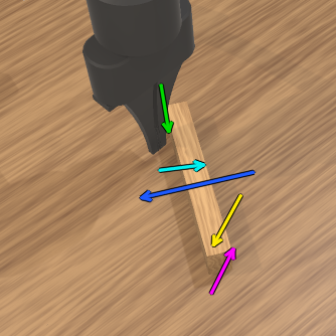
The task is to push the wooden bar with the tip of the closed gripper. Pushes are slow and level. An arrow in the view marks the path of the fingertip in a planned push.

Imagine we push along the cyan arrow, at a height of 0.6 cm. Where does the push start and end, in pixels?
From (160, 170) to (203, 164)

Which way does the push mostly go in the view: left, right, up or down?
right

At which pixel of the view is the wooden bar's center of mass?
(197, 184)

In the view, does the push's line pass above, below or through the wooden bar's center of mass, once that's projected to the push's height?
Above it

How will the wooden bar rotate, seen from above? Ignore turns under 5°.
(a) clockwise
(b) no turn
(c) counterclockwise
a
